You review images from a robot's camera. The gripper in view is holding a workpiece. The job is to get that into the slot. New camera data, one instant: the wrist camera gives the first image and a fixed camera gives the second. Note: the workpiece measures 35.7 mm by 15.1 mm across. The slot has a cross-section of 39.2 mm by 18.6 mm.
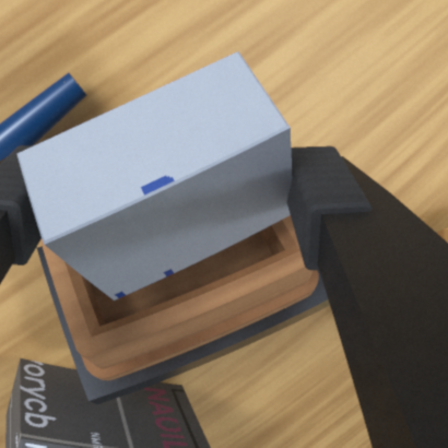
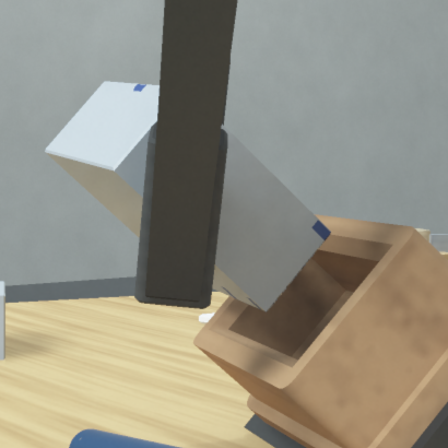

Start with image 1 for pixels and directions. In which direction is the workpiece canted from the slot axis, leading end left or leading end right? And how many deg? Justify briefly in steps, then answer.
Leading end at (187, 224)
30 mm back along its center line: (148, 147)
If it were straight, that would be at (174, 136)
The difference has a component of 27.5 px left
At about 7.29 px/mm, that's 27.5 / 7.29 = 3.8 mm
Its back end leans asin(3.8 / 30) = 7° that way, so its leading end points right
=> Right, 7°

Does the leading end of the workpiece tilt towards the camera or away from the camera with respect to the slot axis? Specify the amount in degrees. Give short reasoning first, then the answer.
If it were straight, the workpiece would be seen about 24° from end-on
It's seen about 23° from end-on
Its back end leans 24 - 23 = 1° towards the camera, so its leading end points away from the camera
=> Away, 1°

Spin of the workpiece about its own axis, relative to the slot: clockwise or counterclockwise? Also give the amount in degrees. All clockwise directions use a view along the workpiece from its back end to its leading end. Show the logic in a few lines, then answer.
Across its leading end, its midline runs from (100, 264) to (273, 181)
Matched to the slot, that would run from (99, 263) to (273, 183)
So it's rolled about 1° counterclockwise
=> Counterclockwise, 1°

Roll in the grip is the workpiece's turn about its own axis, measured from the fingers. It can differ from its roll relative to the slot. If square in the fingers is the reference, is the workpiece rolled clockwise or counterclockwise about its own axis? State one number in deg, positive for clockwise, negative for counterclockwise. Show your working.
Across its leading end, its midline runs from (100, 264) to (273, 181)
Square in the fingers, that would run from (95, 226) to (284, 218)
So it's rolled about 25° counterclockwise
=> -25

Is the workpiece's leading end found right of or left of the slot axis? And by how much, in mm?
Right, 3.0 mm

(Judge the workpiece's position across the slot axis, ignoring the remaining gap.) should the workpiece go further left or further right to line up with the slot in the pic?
further left

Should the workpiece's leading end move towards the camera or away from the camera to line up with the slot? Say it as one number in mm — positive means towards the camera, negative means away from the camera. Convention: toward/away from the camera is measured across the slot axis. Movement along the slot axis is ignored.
0.6
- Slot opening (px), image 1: (175, 245)
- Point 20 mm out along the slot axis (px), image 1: (165, 201)
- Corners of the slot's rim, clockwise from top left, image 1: (67, 240), (244, 172), (286, 246), (97, 324)
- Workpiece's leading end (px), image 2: (250, 255)
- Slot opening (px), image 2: (292, 290)
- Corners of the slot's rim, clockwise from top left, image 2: (289, 237), (379, 254), (296, 354), (219, 321)
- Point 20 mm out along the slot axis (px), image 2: (199, 206)
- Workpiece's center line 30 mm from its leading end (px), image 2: (115, 127)
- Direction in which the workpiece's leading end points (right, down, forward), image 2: [0.68, 0.64, 0.36]
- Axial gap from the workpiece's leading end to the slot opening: 8.0 mm
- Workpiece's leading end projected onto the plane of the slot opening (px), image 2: (286, 288)
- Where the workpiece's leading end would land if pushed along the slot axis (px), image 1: (189, 240)
